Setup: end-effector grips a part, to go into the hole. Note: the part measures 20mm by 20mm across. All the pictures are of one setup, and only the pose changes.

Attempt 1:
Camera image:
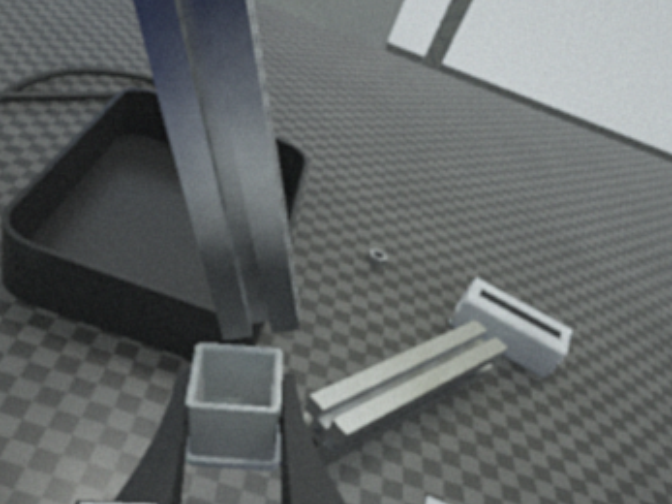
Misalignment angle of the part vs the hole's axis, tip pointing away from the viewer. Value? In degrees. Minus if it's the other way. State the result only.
-3.7
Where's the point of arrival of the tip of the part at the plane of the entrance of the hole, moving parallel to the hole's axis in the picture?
(259, 345)

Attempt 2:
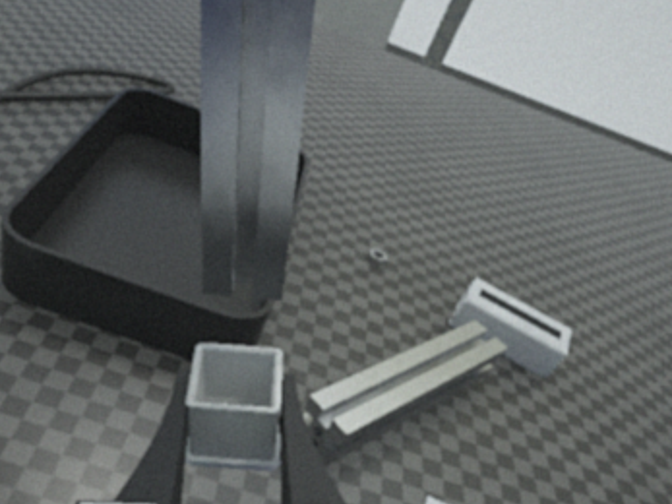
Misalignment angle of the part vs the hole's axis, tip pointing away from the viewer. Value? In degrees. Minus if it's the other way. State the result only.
0.0
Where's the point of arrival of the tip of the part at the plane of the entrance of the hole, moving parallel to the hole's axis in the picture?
(242, 339)

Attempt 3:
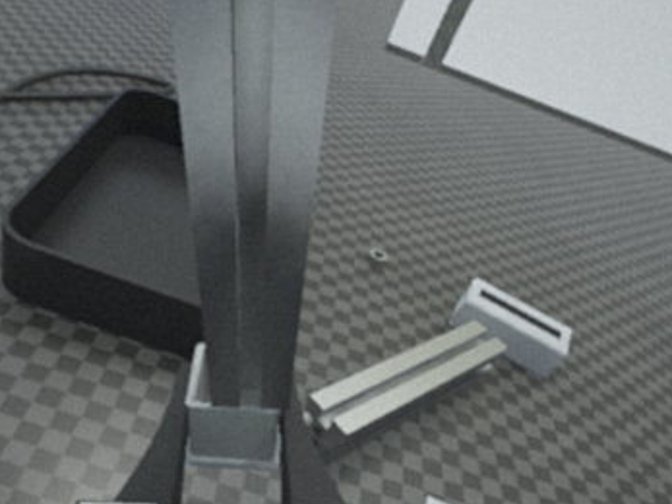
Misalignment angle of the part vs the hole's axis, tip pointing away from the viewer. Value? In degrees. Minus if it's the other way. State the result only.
12.9
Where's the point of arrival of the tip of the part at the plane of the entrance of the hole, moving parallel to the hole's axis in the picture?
(251, 382)

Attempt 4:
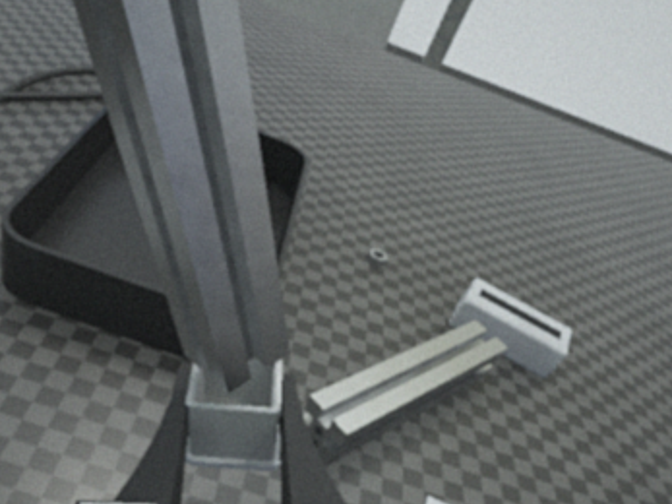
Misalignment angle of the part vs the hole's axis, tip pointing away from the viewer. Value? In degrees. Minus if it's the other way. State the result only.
-0.3
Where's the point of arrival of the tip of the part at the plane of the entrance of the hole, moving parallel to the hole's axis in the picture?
(236, 375)

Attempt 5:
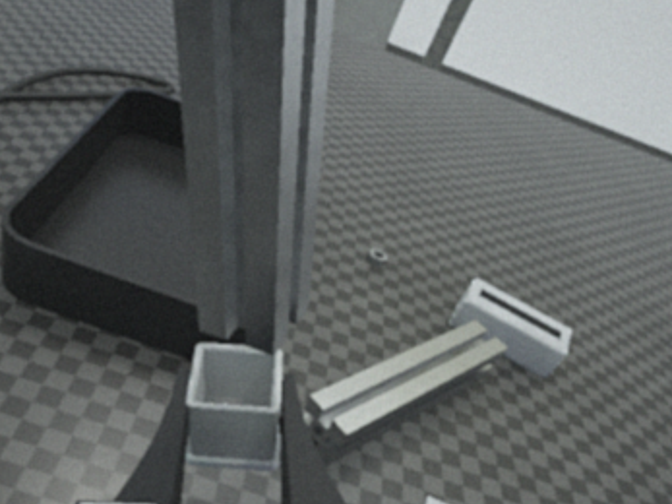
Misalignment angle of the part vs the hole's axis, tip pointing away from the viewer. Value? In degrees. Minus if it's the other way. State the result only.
-0.2
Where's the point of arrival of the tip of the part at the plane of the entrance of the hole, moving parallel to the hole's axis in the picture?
(252, 376)

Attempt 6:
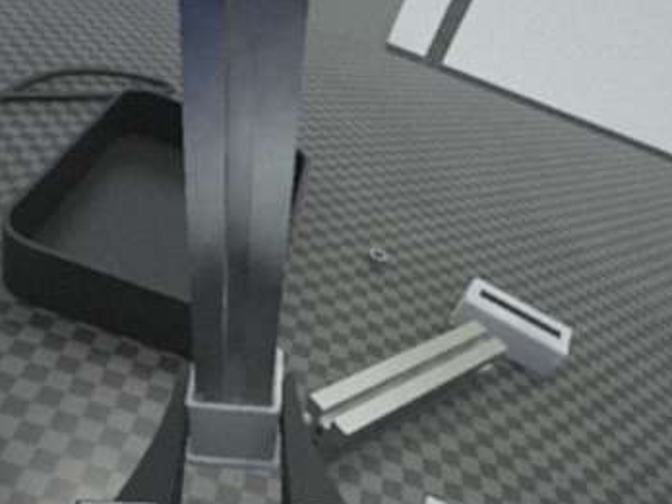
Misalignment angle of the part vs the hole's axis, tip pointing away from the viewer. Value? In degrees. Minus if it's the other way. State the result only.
0.0
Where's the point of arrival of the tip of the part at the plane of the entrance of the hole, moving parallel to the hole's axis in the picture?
(236, 375)

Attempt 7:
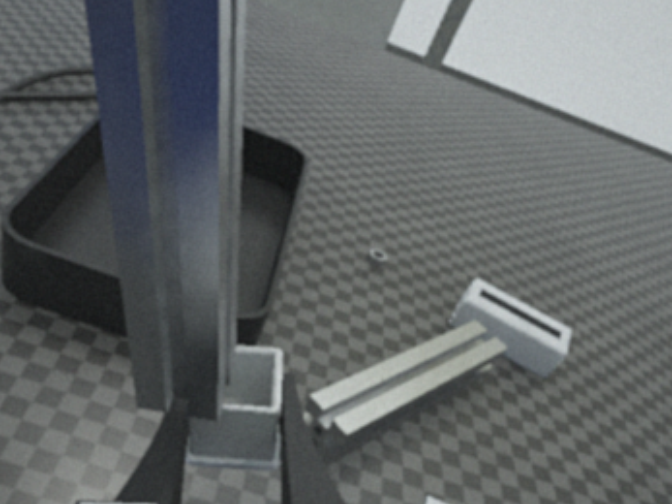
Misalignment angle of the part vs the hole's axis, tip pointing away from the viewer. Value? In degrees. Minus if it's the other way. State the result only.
-1.9
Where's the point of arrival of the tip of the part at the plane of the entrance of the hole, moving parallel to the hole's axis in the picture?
(188, 404)
